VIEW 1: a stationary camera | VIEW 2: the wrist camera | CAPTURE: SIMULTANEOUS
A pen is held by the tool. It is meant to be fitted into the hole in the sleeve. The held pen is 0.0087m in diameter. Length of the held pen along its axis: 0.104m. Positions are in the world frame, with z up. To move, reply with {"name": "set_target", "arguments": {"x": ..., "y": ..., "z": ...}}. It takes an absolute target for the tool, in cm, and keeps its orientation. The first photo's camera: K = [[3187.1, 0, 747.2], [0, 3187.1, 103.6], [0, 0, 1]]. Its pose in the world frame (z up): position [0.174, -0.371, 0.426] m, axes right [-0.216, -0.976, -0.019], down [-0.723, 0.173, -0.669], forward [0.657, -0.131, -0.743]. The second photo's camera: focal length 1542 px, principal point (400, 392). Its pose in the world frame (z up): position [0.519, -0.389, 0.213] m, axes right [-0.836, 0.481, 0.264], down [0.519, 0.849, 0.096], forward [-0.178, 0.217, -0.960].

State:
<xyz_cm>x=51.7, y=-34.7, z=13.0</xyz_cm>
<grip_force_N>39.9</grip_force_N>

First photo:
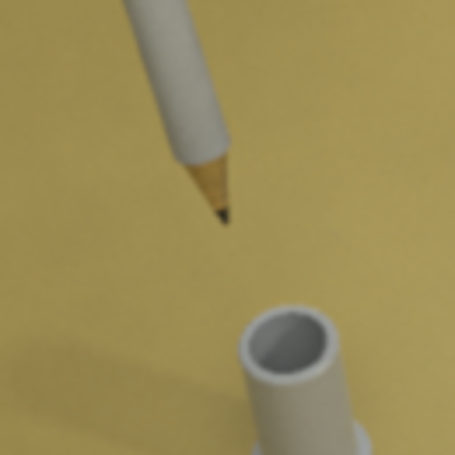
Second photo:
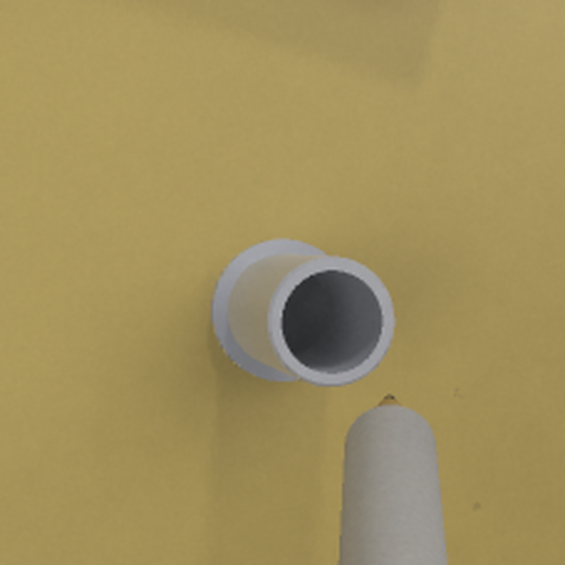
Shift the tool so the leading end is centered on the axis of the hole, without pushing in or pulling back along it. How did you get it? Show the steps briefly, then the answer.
Now at x=51.7, y=-34.7, z=13.0
Move by x=-0.3, y=-0.6, z=0.0
x: 51.7 - 0.3 = 51.4
y: -34.7 - 0.6 = -35.3
z: 13.0 + 0.0 = 13.0
So: {"name": "set_target", "arguments": {"x": 51.4, "y": -35.3, "z": 13.0}}
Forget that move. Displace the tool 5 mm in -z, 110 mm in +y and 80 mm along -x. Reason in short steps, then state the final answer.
Now at x=51.7, y=-34.7, z=13.0
Move by x=-8.0, y=11.0, z=-0.5
x: 51.7 - 8.0 = 43.7
y: -34.7 + 11.0 = -23.7
z: 13.0 - 0.5 = 12.5
So: {"name": "set_target", "arguments": {"x": 43.7, "y": -23.7, "z": 12.5}}
